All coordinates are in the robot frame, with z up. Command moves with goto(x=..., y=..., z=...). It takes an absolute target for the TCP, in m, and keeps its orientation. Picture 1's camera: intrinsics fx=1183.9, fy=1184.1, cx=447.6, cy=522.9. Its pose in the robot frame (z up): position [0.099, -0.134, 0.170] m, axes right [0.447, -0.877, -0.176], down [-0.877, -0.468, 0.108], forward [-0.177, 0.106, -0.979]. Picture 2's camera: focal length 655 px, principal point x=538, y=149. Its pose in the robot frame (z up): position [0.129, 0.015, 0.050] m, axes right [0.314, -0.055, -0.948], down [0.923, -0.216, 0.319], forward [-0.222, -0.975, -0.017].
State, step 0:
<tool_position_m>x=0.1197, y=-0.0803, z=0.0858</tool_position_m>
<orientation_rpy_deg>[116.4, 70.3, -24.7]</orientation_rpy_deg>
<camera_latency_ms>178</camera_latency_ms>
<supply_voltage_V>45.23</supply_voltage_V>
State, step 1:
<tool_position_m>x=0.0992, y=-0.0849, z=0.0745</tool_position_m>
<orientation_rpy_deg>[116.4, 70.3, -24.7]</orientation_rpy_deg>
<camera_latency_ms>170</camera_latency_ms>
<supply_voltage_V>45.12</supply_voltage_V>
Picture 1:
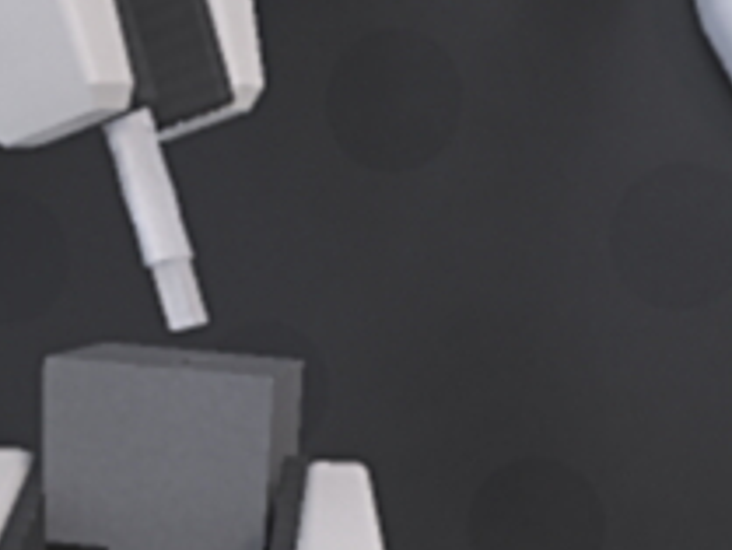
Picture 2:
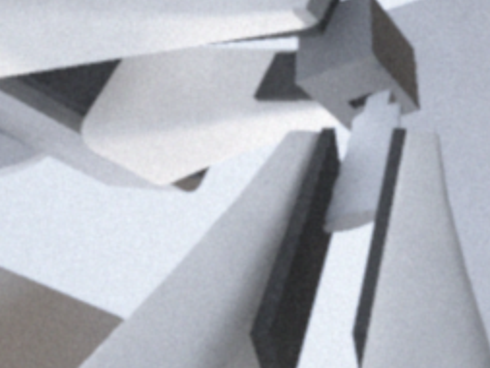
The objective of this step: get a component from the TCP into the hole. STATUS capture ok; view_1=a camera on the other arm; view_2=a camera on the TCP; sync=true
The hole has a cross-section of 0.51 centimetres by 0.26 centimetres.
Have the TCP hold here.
goto(x=0.0992, y=-0.0849, z=0.0745)
